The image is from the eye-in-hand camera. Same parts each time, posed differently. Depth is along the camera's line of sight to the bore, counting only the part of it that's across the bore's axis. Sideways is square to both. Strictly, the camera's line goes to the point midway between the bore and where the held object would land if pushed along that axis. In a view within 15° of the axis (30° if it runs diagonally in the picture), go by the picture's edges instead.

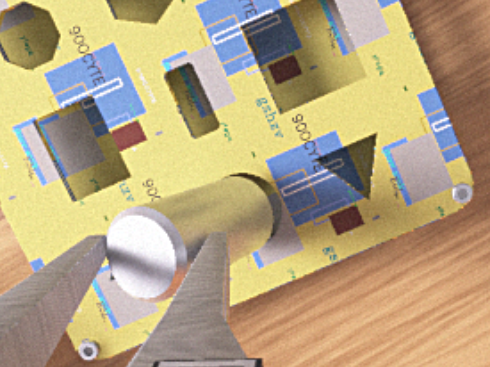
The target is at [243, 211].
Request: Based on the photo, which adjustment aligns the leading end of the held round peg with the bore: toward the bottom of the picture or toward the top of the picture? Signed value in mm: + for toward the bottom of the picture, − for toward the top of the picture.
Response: -0.1
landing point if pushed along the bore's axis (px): [243, 211]
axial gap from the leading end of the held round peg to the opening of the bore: 4.0 mm

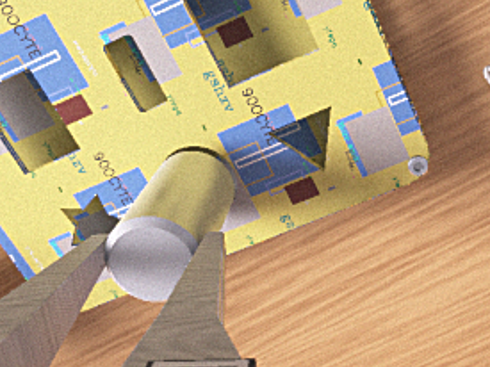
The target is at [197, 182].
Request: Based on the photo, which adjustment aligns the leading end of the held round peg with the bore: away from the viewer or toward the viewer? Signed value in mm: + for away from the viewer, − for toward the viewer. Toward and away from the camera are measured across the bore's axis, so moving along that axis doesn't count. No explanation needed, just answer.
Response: 0.0
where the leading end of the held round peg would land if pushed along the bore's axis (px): [197, 182]
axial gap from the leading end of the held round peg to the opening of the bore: 2.2 mm

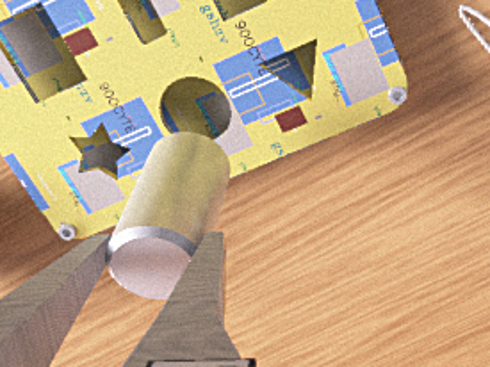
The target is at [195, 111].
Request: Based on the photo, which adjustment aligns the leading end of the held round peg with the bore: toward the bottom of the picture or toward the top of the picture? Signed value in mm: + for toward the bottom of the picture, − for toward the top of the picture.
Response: -8.0
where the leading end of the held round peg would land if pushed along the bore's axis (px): [210, 132]
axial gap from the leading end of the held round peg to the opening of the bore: 29.2 mm

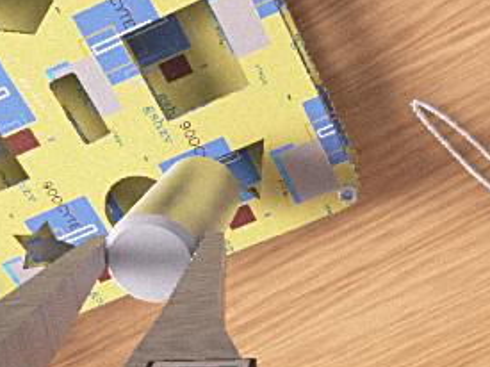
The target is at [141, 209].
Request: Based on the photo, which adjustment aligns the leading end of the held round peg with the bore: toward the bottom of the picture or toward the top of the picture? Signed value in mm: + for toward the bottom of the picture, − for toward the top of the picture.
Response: 11.8
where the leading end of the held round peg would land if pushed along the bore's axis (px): [209, 178]
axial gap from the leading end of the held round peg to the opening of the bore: 10.9 mm

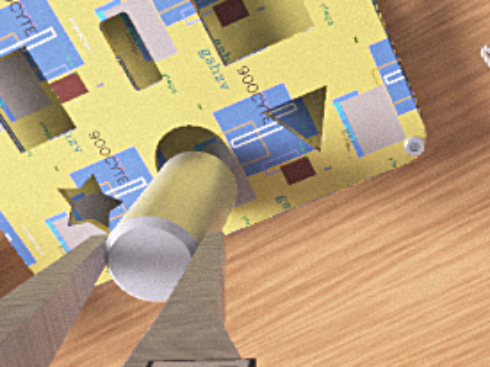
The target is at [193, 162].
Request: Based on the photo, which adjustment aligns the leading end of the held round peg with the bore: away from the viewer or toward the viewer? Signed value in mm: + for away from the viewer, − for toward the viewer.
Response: -4.2
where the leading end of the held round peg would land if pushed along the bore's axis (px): [202, 180]
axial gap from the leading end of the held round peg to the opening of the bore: 4.2 mm

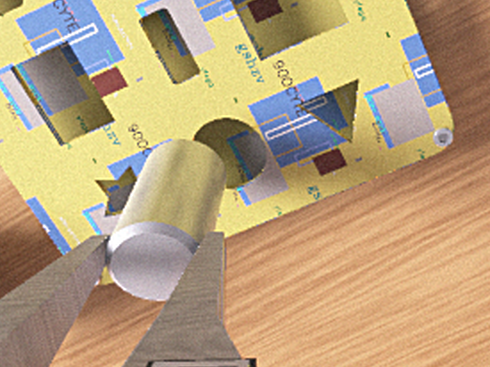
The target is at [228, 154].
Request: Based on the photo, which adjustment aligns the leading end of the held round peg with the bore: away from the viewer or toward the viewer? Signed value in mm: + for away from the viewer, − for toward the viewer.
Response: -7.4
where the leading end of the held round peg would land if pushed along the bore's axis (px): [195, 158]
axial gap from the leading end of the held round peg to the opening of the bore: 11.6 mm

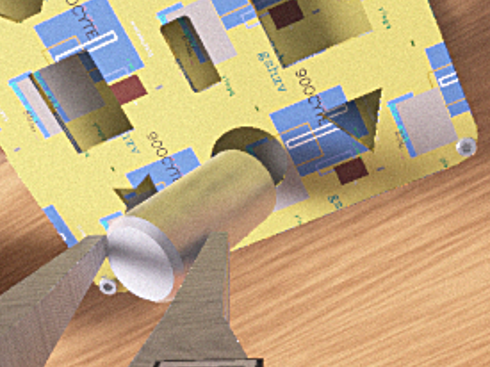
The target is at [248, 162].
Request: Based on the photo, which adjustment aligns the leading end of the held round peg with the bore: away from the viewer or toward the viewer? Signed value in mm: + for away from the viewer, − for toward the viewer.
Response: -2.7
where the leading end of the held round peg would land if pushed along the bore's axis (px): [250, 170]
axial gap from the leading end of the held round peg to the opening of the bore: 11.0 mm

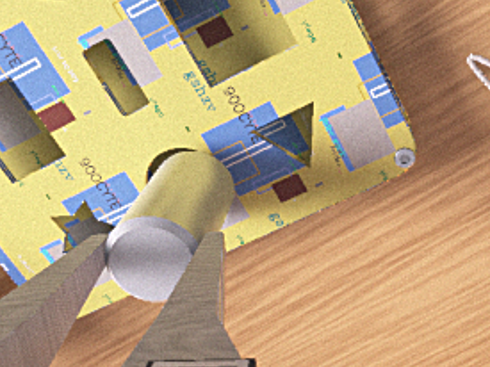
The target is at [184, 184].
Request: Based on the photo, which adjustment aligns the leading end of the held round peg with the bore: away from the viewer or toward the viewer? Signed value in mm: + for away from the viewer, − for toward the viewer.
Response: 2.4
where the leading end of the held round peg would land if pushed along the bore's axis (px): [197, 183]
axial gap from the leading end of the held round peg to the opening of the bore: 1.4 mm
